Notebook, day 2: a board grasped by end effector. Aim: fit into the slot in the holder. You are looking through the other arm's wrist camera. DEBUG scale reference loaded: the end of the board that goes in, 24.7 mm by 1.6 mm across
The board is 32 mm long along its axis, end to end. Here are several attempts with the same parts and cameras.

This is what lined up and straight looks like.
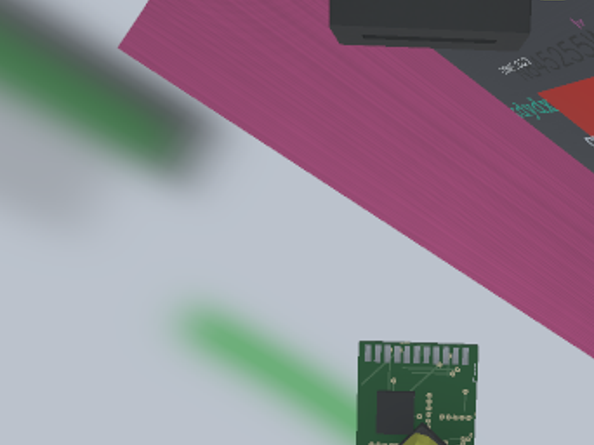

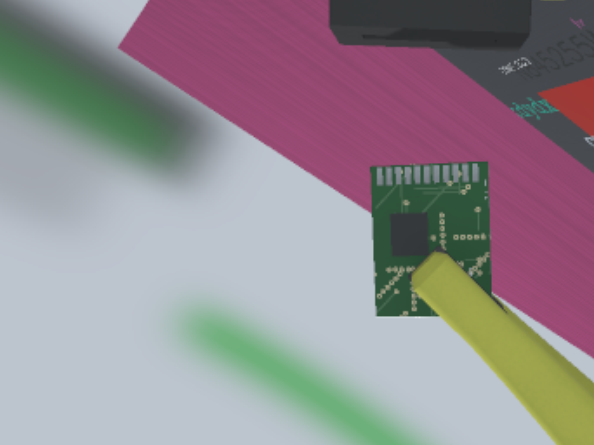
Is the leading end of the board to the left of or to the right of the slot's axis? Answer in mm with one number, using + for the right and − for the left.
1
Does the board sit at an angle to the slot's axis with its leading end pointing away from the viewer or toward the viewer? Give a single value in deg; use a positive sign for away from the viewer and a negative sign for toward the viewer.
3
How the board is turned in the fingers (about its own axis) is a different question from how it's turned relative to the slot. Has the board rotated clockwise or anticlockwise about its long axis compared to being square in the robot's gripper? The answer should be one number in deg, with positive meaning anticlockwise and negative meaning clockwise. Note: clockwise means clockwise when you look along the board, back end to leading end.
9
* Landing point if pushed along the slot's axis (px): (432, 45)
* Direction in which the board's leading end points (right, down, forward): [-0.03, -1.00, -0.05]

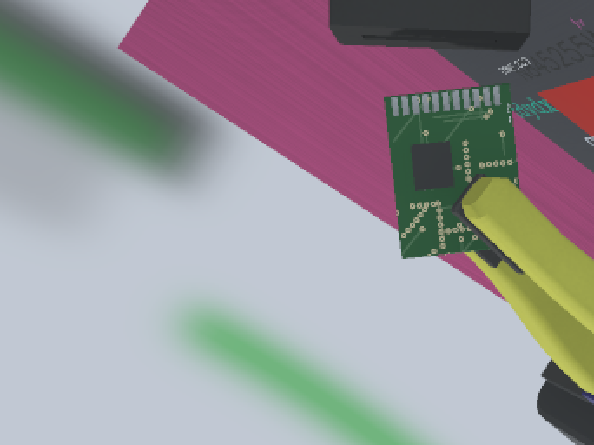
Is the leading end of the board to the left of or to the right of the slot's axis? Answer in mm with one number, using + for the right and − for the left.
4
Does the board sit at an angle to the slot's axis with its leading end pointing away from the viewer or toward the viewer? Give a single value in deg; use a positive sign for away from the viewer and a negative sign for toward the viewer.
3
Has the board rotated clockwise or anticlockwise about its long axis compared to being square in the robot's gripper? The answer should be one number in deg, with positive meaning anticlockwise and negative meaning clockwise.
25
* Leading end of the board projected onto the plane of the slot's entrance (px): (448, 39)
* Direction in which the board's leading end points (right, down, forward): [-0.11, -0.99, -0.05]

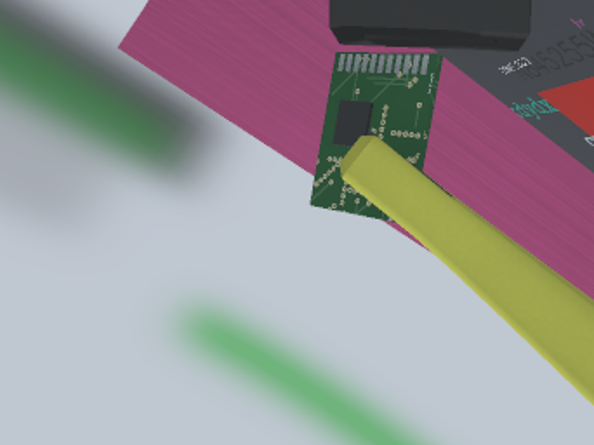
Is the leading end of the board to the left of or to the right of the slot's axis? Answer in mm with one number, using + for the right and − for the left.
-8
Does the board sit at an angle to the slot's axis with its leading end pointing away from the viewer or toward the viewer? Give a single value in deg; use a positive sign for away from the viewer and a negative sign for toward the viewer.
3
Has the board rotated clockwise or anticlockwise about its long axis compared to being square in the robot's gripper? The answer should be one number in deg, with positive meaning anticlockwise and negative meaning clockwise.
31
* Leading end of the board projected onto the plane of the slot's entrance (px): (387, 37)
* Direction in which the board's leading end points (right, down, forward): [0.18, -0.98, -0.04]

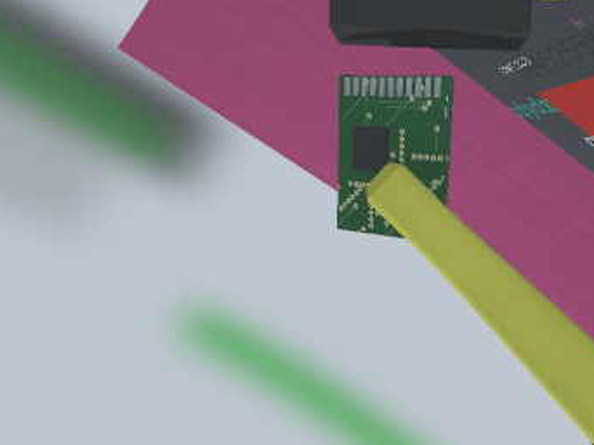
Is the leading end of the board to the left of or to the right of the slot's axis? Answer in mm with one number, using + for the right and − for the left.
-7
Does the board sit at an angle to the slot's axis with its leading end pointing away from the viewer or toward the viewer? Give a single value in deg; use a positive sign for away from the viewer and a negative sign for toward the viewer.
-5
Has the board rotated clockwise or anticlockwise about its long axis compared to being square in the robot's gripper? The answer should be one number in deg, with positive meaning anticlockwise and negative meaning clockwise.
25
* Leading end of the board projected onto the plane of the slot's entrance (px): (395, 37)
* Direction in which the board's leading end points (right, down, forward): [0.05, -0.98, -0.19]

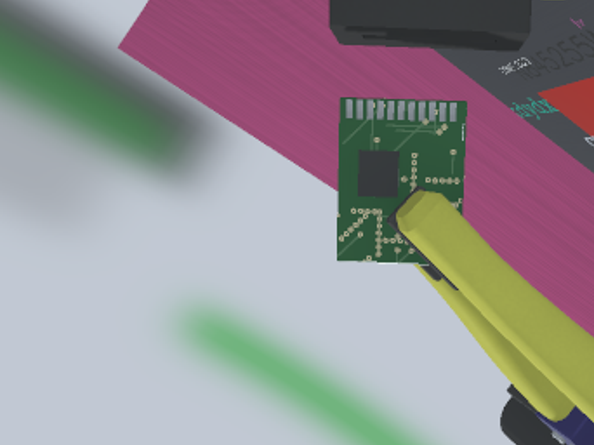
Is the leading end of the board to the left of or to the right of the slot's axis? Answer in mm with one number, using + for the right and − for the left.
-5
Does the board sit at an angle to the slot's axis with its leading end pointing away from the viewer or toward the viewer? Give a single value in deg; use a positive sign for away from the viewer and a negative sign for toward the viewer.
0
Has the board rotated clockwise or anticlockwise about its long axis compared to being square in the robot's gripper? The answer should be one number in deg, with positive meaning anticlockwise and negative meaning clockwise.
25
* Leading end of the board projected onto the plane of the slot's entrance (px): (405, 35)
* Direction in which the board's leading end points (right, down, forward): [0.04, -0.99, -0.10]

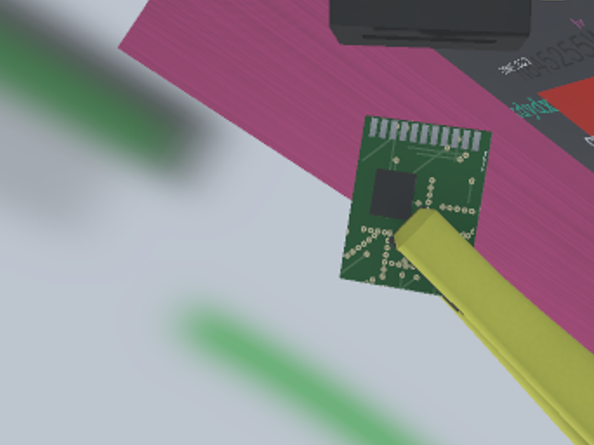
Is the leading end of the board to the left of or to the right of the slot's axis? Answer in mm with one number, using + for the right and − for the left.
0
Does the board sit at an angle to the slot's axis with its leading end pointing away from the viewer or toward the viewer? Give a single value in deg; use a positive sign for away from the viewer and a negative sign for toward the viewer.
5
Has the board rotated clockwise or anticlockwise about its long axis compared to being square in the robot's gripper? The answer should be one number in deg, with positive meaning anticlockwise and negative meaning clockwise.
15
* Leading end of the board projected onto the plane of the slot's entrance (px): (431, 34)
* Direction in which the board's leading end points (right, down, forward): [0.16, -0.99, 0.00]

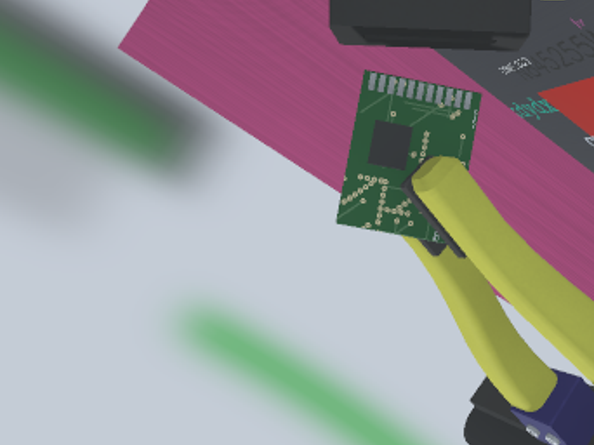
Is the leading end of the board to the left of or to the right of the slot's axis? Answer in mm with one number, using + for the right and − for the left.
-1
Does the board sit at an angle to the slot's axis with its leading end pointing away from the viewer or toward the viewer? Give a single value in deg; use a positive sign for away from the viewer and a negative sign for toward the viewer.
8
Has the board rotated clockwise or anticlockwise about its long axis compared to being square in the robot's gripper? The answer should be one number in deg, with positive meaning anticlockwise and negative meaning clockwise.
28
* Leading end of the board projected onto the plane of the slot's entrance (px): (424, 46)
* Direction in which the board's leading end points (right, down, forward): [0.18, -0.98, 0.04]
